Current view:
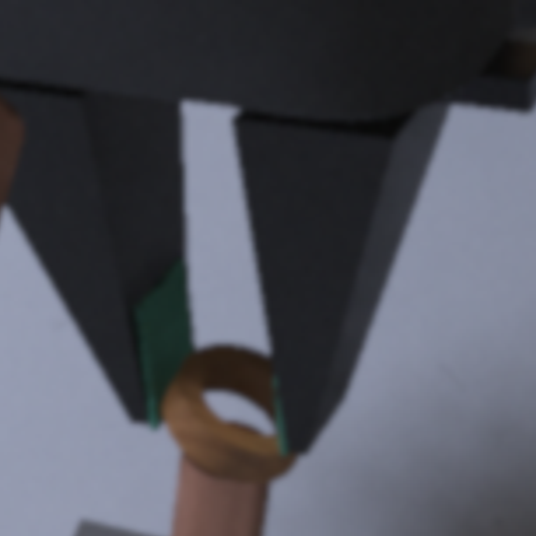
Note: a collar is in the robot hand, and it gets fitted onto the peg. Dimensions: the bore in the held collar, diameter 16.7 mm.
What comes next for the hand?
Swing the collar's tail end 16° left and 5° farther from the camera, pivoting on its leading end. Then guide it straight on.
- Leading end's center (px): [231, 428]
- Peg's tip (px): [228, 449]
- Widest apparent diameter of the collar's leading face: 147 px
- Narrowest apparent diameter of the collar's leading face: 96 px
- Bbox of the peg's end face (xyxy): [181, 419, 275, 480]
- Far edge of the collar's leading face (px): [238, 380]
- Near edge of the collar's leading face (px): [223, 479]
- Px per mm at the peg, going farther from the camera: 3.7
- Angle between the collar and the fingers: 28°
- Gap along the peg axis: 4.6 mm
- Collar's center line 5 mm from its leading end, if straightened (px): [234, 405]
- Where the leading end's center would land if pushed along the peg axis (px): [228, 449]
